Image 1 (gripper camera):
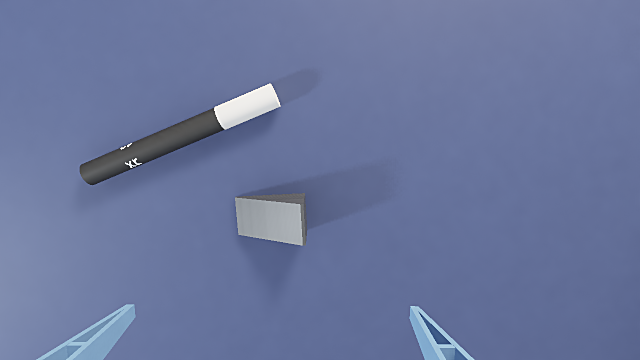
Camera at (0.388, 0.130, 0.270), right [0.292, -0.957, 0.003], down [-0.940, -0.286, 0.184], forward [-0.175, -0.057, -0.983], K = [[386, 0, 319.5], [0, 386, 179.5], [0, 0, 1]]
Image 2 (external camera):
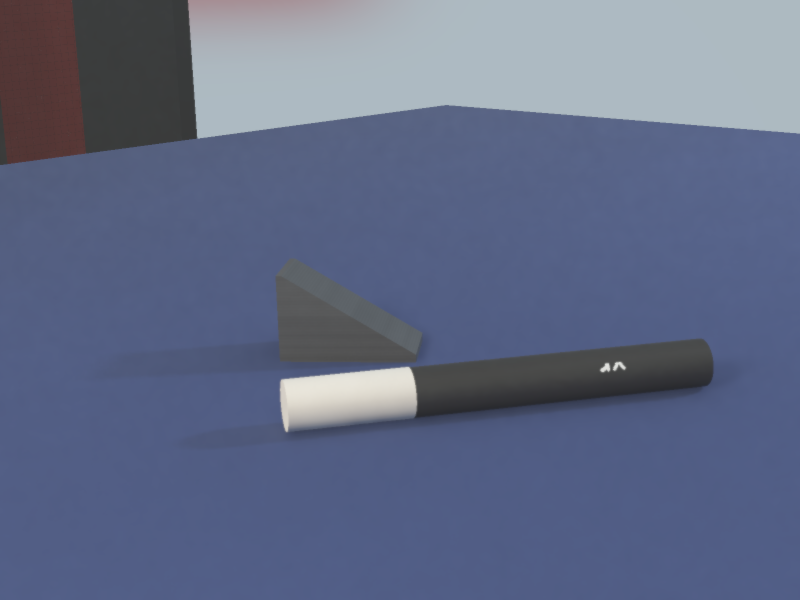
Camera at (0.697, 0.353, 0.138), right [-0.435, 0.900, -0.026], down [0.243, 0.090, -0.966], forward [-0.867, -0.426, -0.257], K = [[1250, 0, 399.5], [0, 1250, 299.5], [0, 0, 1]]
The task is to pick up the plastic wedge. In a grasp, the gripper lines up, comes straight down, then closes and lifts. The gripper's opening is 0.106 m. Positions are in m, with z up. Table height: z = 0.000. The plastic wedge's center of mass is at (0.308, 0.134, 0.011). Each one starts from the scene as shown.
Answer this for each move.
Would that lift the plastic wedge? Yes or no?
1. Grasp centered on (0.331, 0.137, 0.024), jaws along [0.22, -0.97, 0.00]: No
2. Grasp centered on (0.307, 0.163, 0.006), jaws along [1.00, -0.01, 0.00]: No
